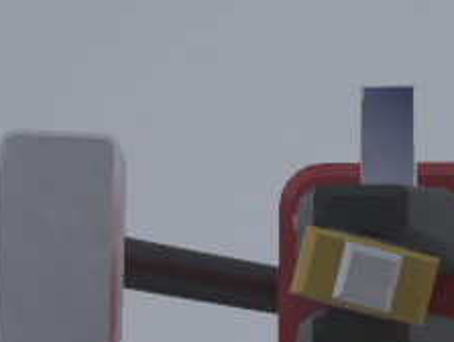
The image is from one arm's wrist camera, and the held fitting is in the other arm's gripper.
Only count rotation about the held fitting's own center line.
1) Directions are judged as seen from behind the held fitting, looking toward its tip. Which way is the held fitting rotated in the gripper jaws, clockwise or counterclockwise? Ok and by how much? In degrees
counterclockwise, 14 deg
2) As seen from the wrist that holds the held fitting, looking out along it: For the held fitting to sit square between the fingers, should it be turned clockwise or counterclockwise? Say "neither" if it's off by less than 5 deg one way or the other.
clockwise
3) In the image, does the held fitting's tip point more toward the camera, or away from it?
toward
